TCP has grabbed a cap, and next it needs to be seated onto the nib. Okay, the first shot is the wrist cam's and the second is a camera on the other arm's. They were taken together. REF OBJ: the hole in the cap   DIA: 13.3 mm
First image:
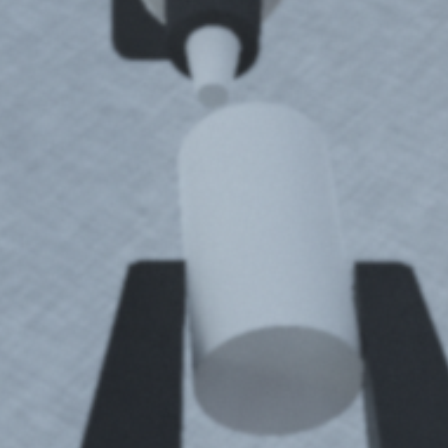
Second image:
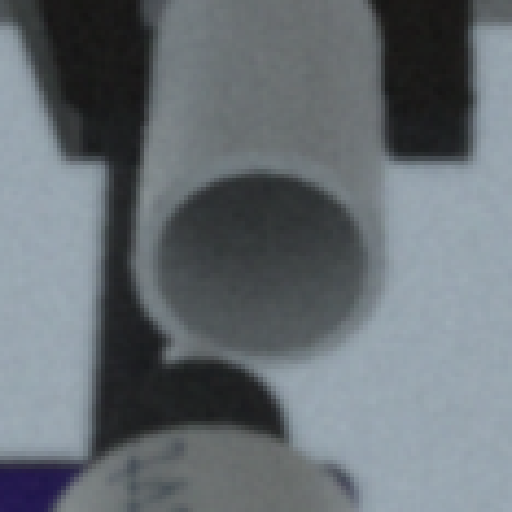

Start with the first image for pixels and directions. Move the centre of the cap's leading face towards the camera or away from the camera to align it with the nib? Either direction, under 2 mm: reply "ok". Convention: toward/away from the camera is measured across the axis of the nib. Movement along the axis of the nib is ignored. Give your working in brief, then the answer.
Leading end at [253, 157], nib at [212, 95]
Gap along the axis ≈ 6.9 mm
Pushed straight on, it lands at [252, 114]
Its miss has a component of 19.3 px away from the camera
Scale that way ≈ 7.04 px/mm
Offset = 19.3 / 7.04 = 2.7 mm
So: Towards
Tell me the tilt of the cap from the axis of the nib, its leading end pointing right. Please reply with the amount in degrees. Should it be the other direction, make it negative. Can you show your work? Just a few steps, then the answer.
Leading end at [253, 157]
30 mm back along its center line: [278, 376]
If it were straight, that would be at [257, 377]
The difference has a component of 20.2 px right
At about 10.83 px/mm, that's 20.2 / 10.83 = 1.9 mm
Its rear end leans asin(1.9 / 30) = 4° that way, so its leading end points left
So: -4
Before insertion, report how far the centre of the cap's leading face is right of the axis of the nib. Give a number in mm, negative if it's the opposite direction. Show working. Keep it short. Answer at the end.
Leading end at [253, 157], nib at [212, 95]
Gap along the axis ≈ 6.9 mm
Pushed straight on, it lands at [252, 114]
Its miss has a component of 39.0 px right
Scale that way ≈ 9.26 px/mm
Offset = 39.0 / 9.26 = 4.2 mm
So: 4.2
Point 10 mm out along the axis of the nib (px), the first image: [212, 158]
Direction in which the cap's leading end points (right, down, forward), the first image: [-0.07, -0.70, 0.71]
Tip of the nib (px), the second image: [194, 359]
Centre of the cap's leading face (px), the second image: [260, 265]
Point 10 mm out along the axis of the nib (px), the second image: [189, 277]
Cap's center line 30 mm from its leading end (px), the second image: [267, 56]
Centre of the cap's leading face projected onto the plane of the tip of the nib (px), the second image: [266, 322]
